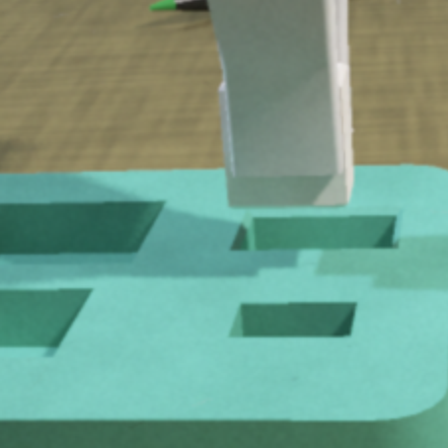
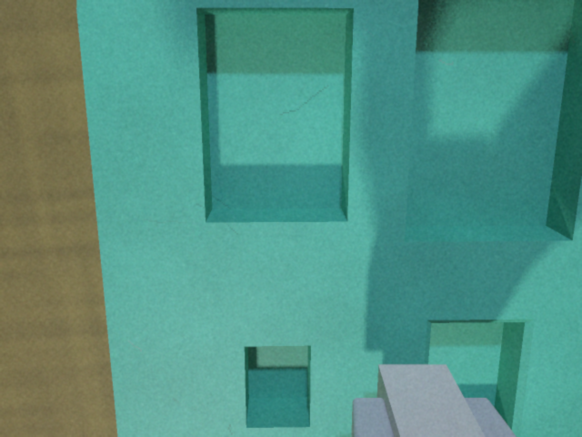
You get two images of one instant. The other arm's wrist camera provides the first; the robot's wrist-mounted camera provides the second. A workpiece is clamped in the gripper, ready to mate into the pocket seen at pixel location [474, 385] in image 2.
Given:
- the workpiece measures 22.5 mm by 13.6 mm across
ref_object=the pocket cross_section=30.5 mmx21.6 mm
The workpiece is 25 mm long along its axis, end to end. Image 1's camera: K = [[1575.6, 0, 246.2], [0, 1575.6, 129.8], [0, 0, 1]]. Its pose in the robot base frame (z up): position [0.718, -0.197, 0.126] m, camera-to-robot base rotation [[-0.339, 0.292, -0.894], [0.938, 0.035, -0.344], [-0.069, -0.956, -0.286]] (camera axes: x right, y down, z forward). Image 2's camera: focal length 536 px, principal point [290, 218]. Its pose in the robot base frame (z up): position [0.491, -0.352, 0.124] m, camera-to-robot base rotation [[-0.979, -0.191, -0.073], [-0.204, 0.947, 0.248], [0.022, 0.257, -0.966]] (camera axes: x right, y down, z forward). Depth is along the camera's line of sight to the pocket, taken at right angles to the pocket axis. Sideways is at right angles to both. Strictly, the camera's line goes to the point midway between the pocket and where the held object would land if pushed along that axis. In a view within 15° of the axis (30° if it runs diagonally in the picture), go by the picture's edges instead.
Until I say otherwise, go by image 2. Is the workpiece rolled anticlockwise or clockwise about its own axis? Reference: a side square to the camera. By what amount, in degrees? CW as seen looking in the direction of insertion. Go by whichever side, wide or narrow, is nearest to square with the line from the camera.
20° clockwise

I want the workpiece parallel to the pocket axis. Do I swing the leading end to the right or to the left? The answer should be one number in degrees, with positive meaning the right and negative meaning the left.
-1

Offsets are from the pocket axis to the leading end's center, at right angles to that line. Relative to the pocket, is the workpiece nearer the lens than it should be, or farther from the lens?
Nearer

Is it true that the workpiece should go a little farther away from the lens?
Yes
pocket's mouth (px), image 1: [319, 227]
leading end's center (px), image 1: [292, 197]
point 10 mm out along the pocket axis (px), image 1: [316, 181]
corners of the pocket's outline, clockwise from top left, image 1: [252, 210], [396, 208], [391, 245], [237, 247]
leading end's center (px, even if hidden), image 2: [408, 410]
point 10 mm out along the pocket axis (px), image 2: [491, 411]
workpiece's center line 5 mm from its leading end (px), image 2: [413, 425]
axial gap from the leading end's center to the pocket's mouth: 1.32 cm
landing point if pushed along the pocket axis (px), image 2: [394, 376]
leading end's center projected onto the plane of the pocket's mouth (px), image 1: [296, 262]
